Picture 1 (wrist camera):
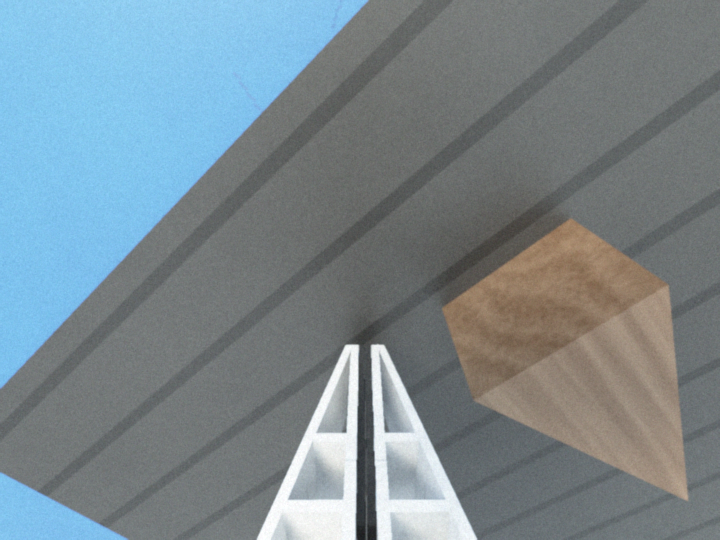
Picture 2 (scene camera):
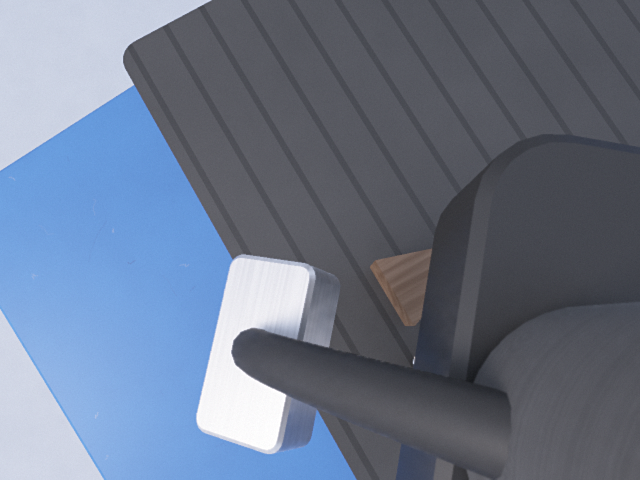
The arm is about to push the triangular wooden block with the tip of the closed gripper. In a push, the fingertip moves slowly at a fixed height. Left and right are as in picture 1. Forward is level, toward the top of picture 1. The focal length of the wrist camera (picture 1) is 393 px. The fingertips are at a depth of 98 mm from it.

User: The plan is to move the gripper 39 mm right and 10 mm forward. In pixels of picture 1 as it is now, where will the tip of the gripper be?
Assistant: (527, 335)

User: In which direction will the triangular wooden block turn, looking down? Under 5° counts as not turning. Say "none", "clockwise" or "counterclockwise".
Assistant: clockwise

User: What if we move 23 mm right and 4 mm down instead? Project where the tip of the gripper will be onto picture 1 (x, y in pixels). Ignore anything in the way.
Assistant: (454, 358)
